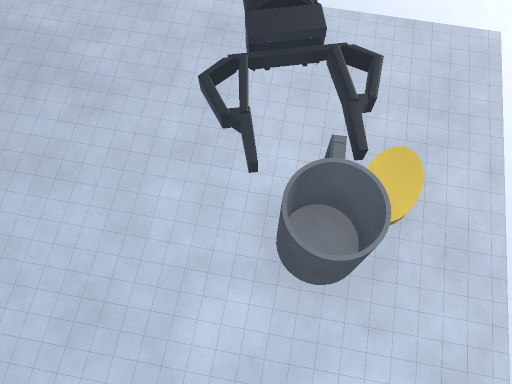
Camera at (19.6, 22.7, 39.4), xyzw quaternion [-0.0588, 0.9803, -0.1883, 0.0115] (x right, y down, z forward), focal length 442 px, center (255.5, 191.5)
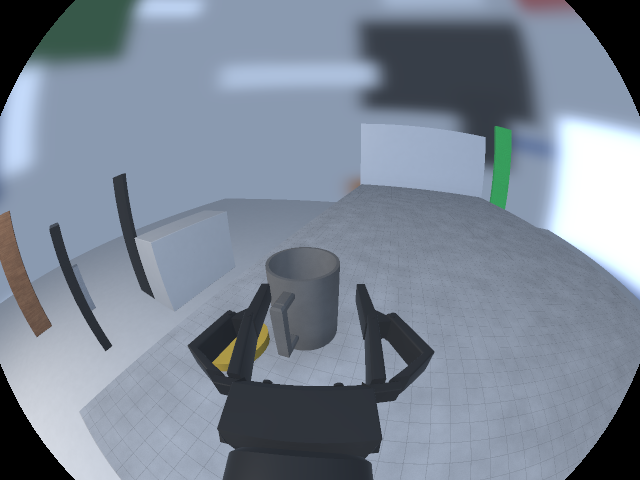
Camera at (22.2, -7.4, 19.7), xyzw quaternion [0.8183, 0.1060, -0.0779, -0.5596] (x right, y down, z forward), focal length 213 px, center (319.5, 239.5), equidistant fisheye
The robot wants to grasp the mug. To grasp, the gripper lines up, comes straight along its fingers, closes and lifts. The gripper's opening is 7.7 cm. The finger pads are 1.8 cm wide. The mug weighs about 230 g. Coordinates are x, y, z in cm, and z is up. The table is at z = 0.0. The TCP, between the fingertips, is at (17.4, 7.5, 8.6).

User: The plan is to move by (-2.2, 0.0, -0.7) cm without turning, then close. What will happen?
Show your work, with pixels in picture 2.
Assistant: Open fingertips: (251, 294) and (332, 296)
Their height above the table: 7.9 cm
Way in: clear.
The fingers overlap it by 2.8 cm from their tips.
Width at the pads: 3.0 cm
Once gripped, the pads press on it head-on.
Weight: about 230 g
Center of mass: (302, 305)
The pads can hold that.
Answer: It's held firmly, and lifts cleanly.

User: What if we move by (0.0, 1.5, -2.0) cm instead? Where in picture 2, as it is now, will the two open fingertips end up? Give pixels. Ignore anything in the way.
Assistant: (279, 299) and (356, 299)

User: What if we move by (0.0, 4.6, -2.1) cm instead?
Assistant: (291, 285) and (359, 284)

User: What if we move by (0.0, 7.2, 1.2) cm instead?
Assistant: (297, 249) and (363, 248)

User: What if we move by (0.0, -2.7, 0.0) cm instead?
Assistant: (256, 309) and (351, 311)

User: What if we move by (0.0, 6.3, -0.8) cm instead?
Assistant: (295, 267) and (361, 267)

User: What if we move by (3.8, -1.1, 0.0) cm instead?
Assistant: (306, 306) and (398, 304)

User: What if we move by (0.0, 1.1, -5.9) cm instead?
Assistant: (282, 329) and (352, 330)

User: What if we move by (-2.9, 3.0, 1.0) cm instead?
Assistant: (257, 263) and (331, 263)
